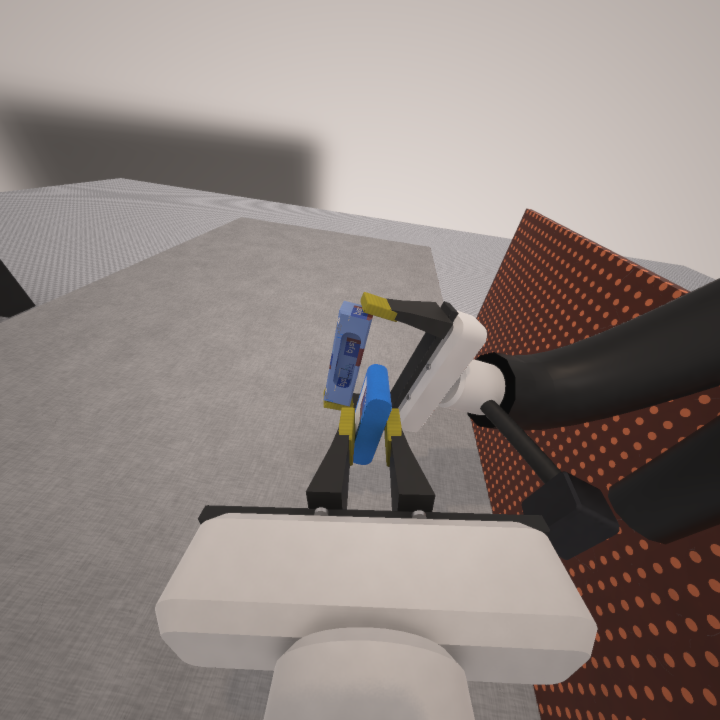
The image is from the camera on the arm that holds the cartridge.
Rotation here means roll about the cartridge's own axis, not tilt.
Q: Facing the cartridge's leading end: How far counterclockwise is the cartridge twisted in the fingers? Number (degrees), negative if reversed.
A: 14
